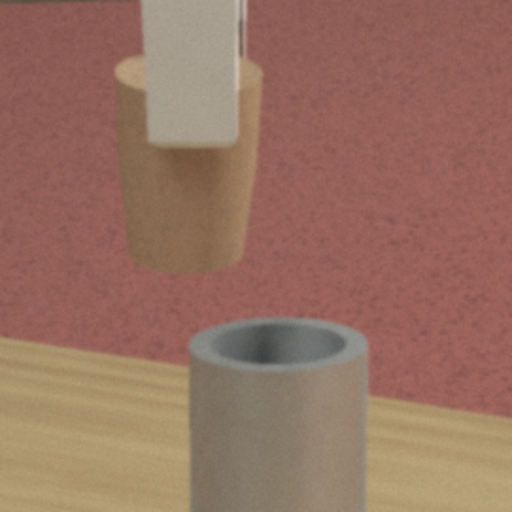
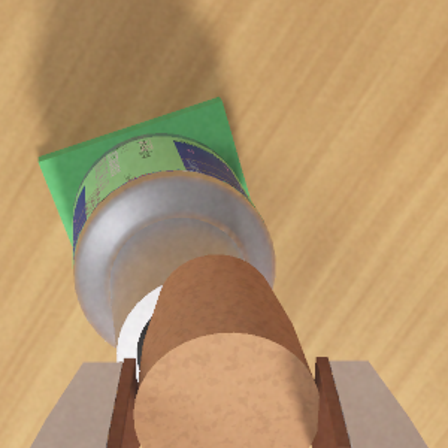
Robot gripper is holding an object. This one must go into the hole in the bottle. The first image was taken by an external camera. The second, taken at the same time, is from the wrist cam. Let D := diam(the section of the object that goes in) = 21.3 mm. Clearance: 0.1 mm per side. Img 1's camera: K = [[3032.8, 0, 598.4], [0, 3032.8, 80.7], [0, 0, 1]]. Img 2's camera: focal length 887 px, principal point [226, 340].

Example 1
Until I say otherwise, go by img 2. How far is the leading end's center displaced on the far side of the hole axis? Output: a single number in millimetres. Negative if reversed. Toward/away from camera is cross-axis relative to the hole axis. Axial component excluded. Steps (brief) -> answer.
Img 2: leading end at [215, 309], hole at [199, 351]
Img 1: leading end at [185, 252], hole at [278, 343]
Let g be the gap along the axis, d the offset away from img 2's camera, and s the offset to the right in img 2
s ≈ 4.6 mm
In img 2 it looks -5.5 mm out along the axis: 0.46 g + 0.89 d - 0.03 s = -5.5
In img 1 it looks 14.4 mm out along the axis: 0.95 g + 0.07 d + 0.29 s = 14.4
Solving: g = 14.8 mm, d = -13.7 mm
Answer: -13.7
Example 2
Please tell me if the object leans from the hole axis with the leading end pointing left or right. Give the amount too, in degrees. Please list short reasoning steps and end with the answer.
Leading end at [215, 309]
20 mm back along its center line: [223, 375]
If it were straight, that would be at [238, 370]
The difference has a component of 15.7 px left
At about 7.68 px/mm, that's 15.7 / 7.68 = 2.0 mm
Its rear end leans asin(2.0 / 20) = 6° that way, so its leading end points right
Answer: right, 6 degrees
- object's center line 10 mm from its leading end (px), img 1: [186, 193]
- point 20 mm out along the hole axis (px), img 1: [278, 221]
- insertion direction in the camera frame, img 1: [-0.02, 0.98, 0.22]
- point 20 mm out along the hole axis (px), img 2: [216, 410]
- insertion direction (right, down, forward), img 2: [-0.16, -0.43, 0.89]
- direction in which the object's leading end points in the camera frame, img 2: [-0.06, -0.46, 0.88]
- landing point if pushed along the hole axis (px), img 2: [202, 273]
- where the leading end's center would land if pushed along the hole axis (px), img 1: [186, 342]
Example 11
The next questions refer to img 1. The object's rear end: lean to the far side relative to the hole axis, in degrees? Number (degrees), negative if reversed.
-6
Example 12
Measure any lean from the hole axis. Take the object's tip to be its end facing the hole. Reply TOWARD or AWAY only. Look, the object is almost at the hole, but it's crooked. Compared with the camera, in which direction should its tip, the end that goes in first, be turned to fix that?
TOWARD
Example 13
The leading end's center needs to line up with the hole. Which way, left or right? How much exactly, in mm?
right, 14.4 mm
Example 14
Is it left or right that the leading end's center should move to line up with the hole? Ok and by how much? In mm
right, 14.4 mm
